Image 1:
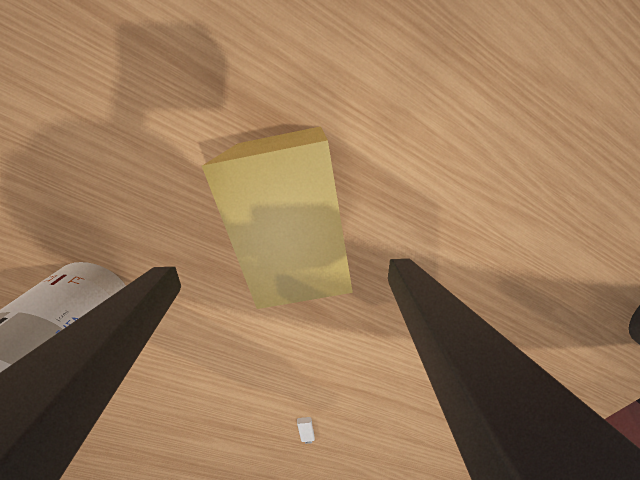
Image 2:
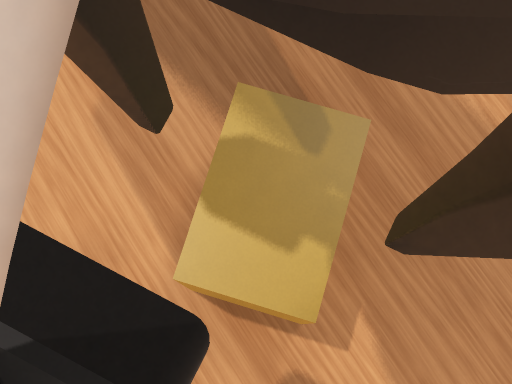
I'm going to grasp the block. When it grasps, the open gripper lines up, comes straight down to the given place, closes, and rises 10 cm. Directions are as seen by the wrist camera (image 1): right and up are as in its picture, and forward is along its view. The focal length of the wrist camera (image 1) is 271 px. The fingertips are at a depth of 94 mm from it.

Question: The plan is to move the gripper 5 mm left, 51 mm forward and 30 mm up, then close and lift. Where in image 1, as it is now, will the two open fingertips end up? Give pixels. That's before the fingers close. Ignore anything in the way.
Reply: (219, 208) and (355, 204)

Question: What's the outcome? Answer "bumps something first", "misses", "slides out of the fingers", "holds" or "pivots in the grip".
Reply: holds
